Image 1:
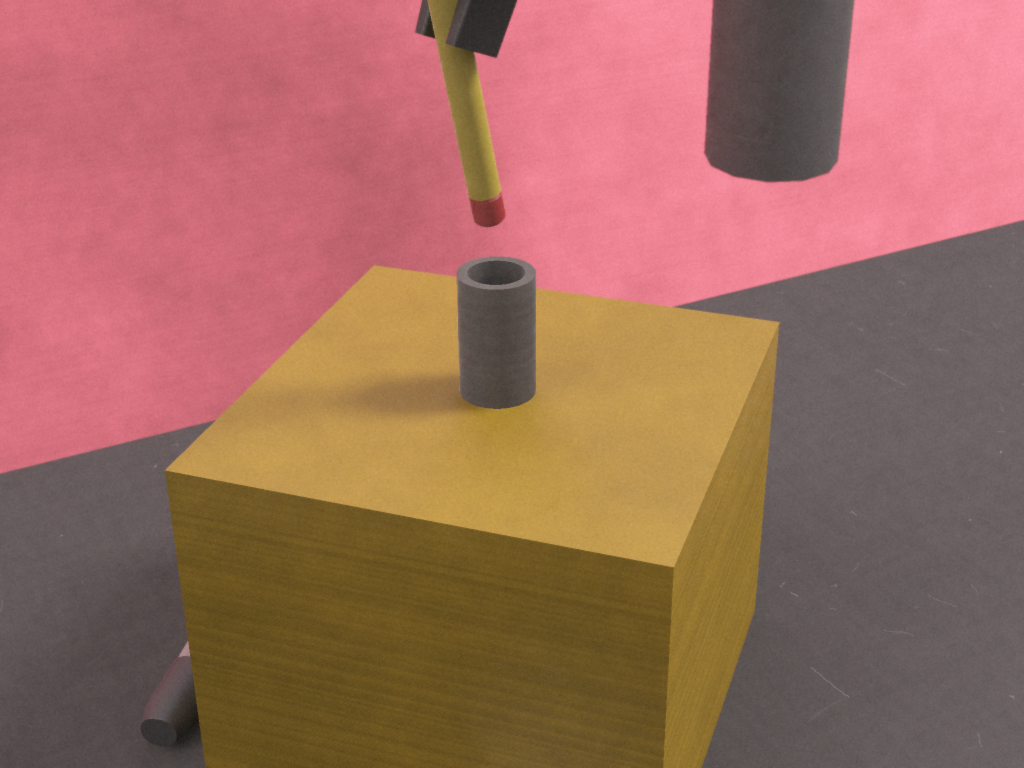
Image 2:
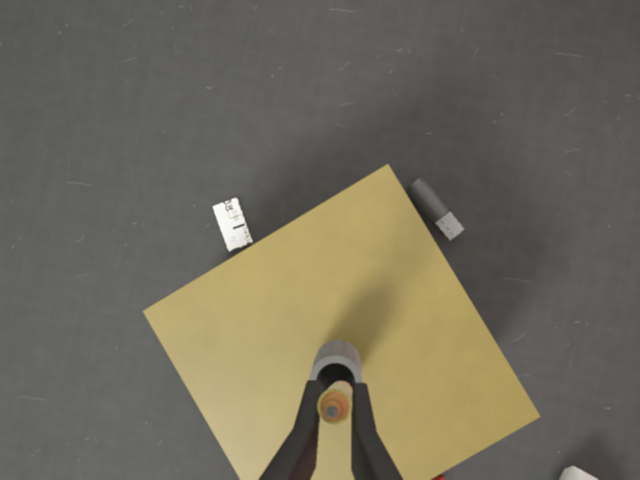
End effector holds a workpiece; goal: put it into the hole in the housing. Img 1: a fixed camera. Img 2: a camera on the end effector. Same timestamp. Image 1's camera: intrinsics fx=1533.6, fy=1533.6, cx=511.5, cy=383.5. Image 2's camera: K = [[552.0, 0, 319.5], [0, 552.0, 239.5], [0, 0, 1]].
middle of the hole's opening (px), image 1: (496, 272)
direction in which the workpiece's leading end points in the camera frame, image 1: [0.16, 0.79, 0.60]

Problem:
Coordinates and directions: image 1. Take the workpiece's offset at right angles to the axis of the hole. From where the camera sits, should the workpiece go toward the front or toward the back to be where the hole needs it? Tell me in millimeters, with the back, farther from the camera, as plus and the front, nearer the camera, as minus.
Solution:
-2.0 mm

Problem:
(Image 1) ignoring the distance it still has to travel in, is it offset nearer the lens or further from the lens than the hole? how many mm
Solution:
further from the lens, 2.0 mm
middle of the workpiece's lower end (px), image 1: (490, 220)
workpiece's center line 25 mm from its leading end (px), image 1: (473, 137)
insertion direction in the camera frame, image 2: [0.05, 0.01, 1.00]

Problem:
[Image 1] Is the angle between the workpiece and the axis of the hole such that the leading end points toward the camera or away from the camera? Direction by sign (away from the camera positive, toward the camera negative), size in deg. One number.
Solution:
8

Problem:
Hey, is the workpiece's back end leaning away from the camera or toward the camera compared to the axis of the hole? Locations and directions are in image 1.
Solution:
toward
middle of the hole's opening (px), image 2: (335, 382)
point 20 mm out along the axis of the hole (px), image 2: (334, 396)
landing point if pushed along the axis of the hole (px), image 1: (491, 269)
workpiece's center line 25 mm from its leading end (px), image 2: (339, 396)
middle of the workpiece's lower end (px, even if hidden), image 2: (341, 392)
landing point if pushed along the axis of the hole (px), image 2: (341, 383)
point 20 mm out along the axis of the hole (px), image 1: (495, 203)

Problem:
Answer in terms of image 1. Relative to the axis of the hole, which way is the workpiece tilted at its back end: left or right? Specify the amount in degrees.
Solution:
9° left
